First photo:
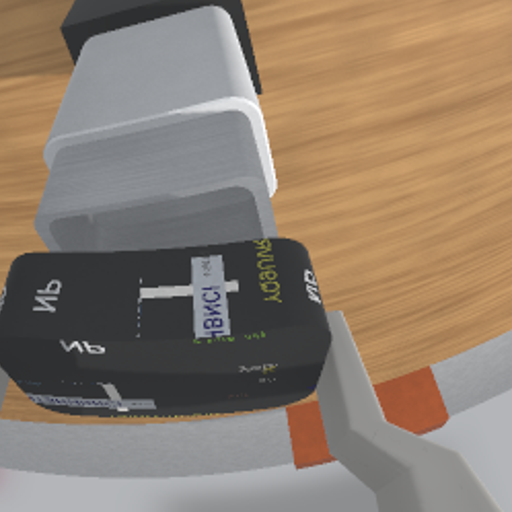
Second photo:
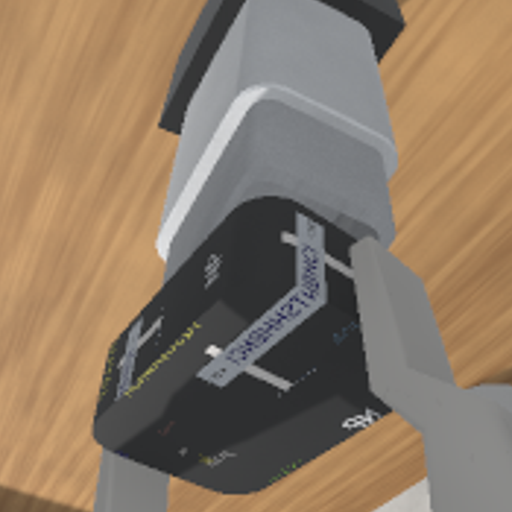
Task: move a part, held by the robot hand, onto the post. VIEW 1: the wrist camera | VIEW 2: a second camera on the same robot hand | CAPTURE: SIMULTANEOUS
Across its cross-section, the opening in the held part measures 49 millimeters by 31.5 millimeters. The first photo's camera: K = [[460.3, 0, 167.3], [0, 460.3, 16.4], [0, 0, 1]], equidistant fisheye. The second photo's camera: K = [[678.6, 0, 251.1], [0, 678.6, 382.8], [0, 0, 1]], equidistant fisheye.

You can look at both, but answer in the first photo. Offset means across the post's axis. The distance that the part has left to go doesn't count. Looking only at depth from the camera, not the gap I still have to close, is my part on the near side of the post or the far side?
It's on the far side.
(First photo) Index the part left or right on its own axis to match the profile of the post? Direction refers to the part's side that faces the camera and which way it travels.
left
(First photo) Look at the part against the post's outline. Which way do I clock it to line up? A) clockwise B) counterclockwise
B
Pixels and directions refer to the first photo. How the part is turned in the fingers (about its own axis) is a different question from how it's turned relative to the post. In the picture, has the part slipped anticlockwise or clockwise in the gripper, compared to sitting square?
anticlockwise
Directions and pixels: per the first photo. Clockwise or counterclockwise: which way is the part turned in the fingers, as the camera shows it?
counterclockwise
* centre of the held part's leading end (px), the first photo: (163, 304)
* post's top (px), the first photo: (161, 247)
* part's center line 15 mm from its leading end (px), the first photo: (162, 373)
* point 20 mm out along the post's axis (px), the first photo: (159, 329)
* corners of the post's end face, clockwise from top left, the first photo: (26, 216), (264, 171), (284, 264), (83, 297)
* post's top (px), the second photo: (267, 280)
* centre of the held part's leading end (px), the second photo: (252, 327)
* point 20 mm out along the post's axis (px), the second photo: (263, 364)
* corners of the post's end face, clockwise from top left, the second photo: (253, 157), (406, 228), (277, 372), (149, 327)
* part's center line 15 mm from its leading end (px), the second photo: (248, 398)
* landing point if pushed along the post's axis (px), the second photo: (255, 275)
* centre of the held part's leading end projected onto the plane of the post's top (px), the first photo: (164, 254)
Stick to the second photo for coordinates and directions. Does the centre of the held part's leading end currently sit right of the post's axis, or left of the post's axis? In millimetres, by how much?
left, 2.2 mm
